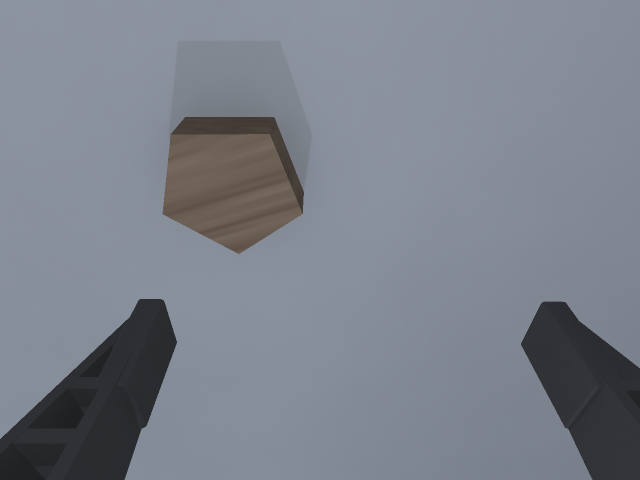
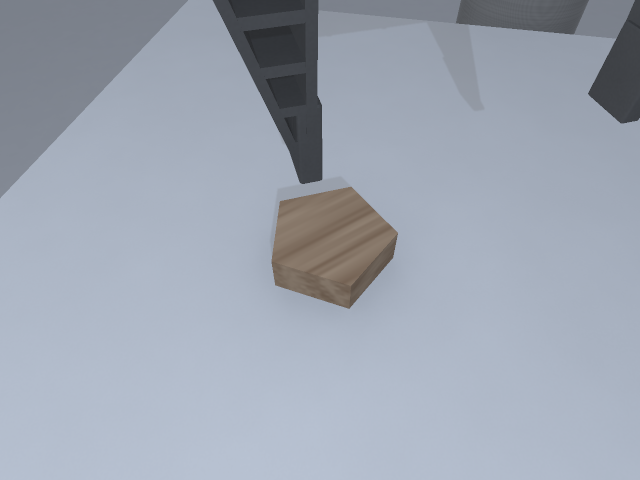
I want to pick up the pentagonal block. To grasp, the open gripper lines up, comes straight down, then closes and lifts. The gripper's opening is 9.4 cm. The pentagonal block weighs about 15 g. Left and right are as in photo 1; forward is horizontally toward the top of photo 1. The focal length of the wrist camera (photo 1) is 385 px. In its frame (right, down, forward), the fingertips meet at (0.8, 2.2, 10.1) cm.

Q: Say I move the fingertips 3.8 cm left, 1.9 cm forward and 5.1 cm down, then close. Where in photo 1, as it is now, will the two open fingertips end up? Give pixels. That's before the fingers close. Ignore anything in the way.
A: (91, 168) and (369, 171)

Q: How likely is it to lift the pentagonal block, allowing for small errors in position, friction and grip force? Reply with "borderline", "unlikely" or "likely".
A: likely

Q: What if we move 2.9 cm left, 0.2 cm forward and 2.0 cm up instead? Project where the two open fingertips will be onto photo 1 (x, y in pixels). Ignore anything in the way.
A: (8, 386) and (441, 387)

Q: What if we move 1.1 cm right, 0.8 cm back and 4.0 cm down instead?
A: (242, 251) and (503, 254)

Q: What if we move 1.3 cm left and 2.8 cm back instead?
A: (150, 384) and (459, 385)

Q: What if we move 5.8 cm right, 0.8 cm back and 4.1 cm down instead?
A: (372, 249) and (630, 251)

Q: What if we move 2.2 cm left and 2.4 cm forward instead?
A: (48, 249) and (466, 252)

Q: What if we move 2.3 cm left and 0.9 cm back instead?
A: (93, 343) and (435, 345)

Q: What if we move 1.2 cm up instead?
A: (156, 358) and (551, 360)

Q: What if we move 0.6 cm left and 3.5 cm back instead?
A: (178, 397) and (476, 398)
